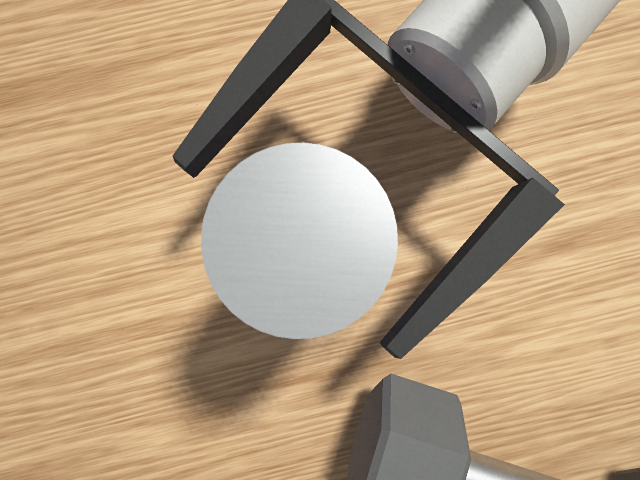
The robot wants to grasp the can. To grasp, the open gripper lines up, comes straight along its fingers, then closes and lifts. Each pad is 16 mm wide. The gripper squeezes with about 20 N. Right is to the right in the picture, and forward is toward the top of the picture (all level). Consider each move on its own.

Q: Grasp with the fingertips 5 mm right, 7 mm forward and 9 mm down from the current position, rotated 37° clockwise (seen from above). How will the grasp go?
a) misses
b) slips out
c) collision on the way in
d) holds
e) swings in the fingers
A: d

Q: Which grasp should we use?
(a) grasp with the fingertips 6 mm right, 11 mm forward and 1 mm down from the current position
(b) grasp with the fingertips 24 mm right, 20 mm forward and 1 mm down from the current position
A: (a)

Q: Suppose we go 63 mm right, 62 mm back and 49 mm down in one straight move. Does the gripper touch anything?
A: Yes.

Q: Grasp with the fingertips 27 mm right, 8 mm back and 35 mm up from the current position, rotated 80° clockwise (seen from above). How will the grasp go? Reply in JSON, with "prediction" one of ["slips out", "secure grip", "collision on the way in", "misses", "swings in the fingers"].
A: {"prediction": "slips out"}

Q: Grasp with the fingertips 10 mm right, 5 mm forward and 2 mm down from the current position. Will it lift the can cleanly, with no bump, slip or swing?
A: Yes.

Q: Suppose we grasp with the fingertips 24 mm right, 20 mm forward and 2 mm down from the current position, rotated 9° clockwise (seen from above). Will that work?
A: No.

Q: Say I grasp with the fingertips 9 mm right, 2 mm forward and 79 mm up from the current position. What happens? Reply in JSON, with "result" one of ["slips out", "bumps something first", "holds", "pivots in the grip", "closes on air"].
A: {"result": "closes on air"}

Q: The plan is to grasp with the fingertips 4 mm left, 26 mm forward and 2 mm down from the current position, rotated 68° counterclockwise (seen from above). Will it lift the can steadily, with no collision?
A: No.
